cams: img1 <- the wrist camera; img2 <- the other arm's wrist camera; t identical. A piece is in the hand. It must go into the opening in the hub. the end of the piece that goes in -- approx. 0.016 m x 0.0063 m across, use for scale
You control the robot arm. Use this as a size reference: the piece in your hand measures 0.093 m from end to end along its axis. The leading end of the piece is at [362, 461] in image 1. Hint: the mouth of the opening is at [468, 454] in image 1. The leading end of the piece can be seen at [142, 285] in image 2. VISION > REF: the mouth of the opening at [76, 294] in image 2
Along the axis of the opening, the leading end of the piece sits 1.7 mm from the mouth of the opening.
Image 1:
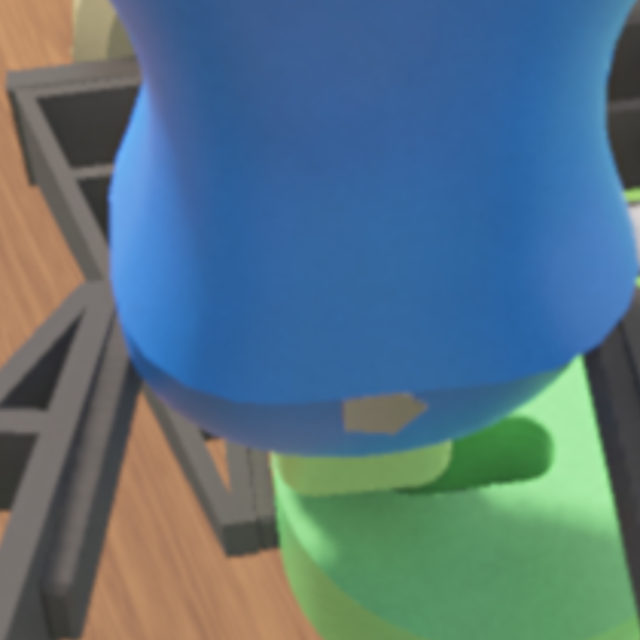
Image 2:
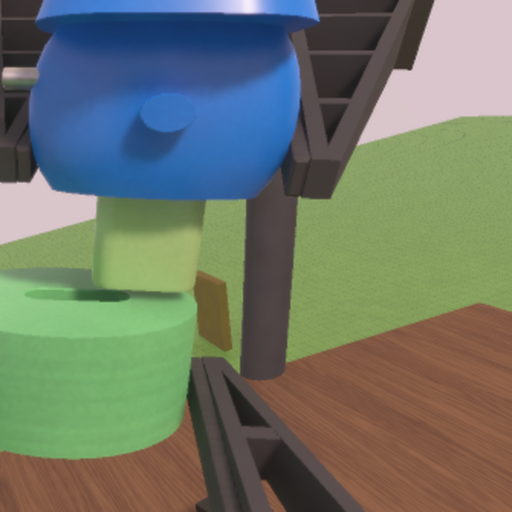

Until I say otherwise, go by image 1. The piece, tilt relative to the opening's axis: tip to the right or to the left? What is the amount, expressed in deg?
Right, 1°
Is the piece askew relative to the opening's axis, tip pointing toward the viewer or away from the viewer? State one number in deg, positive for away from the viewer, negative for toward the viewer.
-1
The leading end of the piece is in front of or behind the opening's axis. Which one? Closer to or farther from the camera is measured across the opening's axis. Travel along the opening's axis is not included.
In front
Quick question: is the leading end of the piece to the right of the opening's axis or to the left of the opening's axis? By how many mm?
Left, 9.6 mm
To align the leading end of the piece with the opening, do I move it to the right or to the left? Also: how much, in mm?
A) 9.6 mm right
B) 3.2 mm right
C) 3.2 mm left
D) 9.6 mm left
A
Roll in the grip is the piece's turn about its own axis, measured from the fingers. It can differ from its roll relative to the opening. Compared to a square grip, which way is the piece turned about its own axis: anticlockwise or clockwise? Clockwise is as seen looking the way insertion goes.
Anticlockwise
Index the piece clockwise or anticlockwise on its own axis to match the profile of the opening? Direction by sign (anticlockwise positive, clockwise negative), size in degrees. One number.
2
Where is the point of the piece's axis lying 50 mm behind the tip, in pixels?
[367, 53]
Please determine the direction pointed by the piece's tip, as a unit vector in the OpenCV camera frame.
[0.06, 0.59, 0.80]
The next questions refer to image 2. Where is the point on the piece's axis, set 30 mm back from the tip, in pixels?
[163, 73]
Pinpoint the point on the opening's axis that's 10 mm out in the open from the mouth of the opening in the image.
[80, 230]
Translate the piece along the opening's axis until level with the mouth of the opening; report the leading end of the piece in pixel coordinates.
[141, 296]
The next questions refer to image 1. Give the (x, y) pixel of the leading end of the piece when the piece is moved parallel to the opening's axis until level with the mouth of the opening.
[362, 470]
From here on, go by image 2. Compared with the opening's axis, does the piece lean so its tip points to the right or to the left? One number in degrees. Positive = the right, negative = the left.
-1
